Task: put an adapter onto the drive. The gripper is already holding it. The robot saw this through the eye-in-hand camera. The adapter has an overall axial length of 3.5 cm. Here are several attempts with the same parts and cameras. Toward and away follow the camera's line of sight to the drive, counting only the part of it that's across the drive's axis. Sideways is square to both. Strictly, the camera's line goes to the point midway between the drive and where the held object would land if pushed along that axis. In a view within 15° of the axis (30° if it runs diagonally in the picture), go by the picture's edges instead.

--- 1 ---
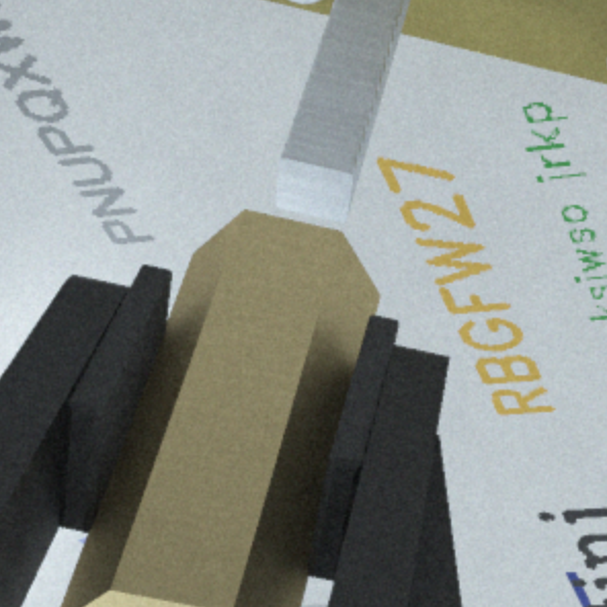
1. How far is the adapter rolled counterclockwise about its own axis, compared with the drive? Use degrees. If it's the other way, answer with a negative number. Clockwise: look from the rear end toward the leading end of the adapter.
0.0
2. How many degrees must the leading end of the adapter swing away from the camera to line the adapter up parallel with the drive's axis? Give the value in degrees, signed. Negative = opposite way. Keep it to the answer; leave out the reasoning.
0.0
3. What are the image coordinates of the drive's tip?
[313, 191]

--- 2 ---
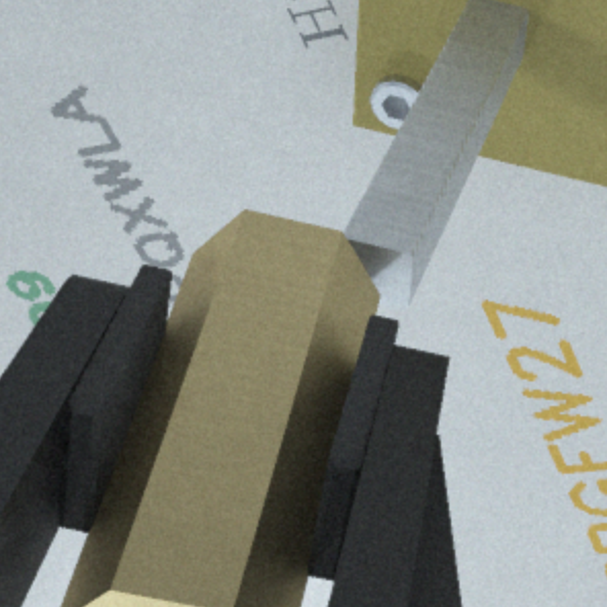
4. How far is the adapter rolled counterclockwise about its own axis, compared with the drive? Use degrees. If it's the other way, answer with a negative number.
-5.8
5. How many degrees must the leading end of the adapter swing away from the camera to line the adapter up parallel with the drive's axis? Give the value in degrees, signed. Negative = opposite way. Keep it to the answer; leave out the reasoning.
5.8
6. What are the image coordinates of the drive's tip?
[374, 274]

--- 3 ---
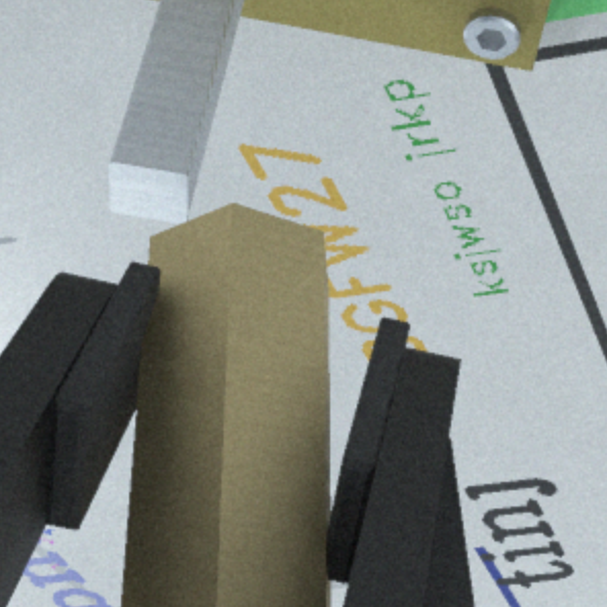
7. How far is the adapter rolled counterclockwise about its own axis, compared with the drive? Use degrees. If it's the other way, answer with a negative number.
-22.1
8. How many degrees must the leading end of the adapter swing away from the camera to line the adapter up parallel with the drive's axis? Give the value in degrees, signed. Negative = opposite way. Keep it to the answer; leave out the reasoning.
0.3
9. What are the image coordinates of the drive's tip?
[148, 193]

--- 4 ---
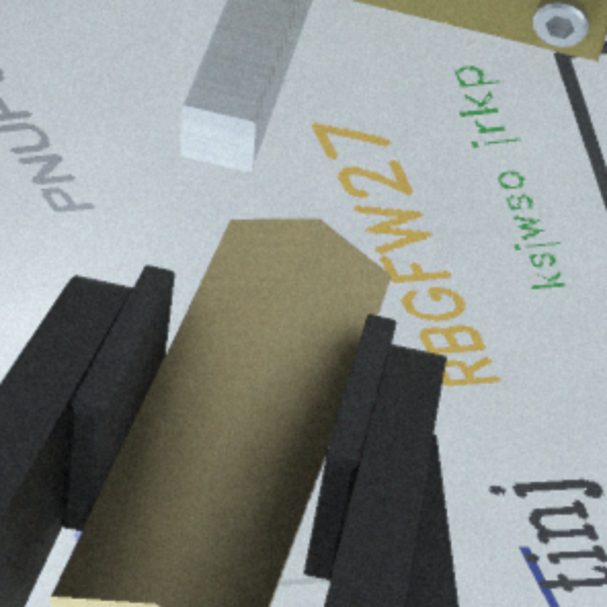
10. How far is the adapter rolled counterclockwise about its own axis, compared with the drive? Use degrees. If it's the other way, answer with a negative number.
25.0
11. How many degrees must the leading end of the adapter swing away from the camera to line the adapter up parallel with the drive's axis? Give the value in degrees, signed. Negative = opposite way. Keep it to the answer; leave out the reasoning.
3.3
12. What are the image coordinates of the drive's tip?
[217, 139]

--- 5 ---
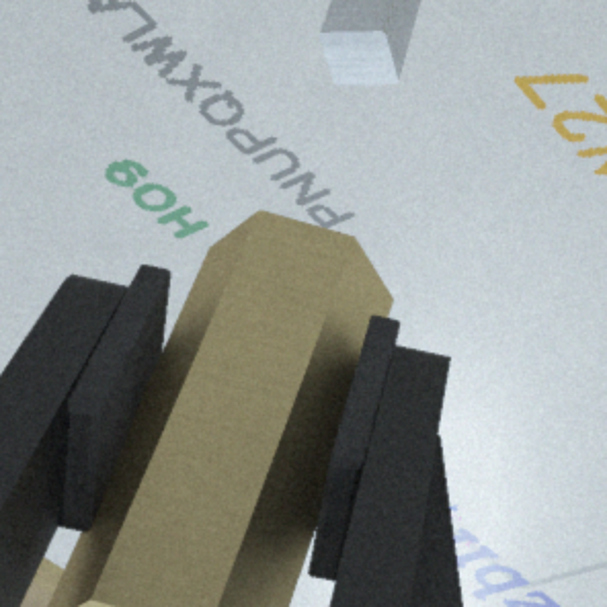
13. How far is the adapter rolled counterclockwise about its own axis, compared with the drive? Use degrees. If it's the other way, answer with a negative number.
-19.6
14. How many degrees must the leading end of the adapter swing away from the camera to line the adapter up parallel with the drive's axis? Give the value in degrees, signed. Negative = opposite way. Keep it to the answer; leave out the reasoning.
4.3
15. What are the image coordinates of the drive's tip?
[359, 58]

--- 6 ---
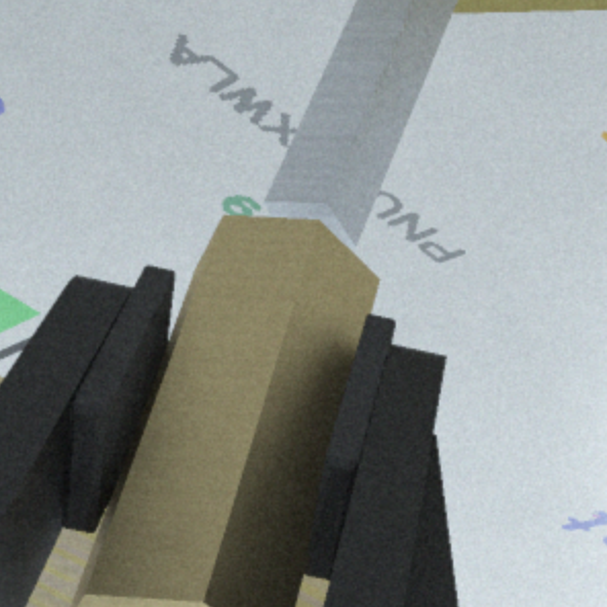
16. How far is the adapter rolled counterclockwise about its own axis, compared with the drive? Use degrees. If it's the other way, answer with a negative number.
-13.2
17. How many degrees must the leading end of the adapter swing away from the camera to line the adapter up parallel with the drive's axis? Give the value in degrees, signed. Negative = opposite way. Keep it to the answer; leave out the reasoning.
-10.9
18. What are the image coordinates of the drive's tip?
[309, 225]

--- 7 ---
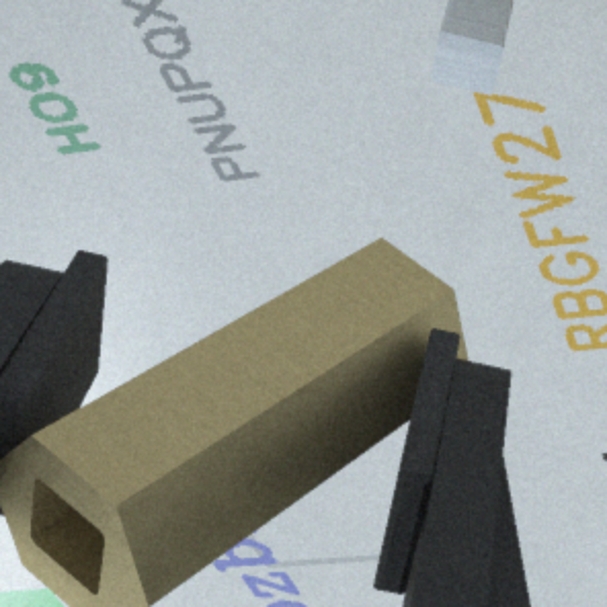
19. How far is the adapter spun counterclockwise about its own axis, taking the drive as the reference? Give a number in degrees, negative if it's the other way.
-0.5
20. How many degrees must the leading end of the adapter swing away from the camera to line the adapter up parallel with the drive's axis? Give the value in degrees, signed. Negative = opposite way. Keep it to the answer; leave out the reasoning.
-8.5
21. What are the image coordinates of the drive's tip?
[466, 64]

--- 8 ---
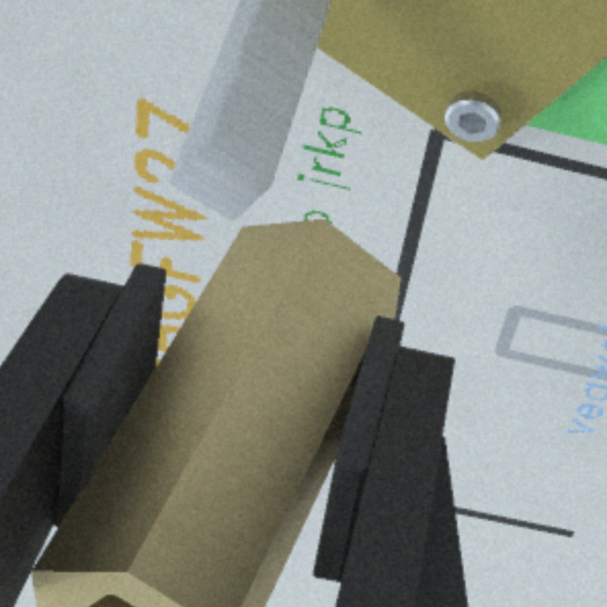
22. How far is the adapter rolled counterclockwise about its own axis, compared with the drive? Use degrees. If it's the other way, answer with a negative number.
0.5
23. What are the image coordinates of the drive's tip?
[220, 183]
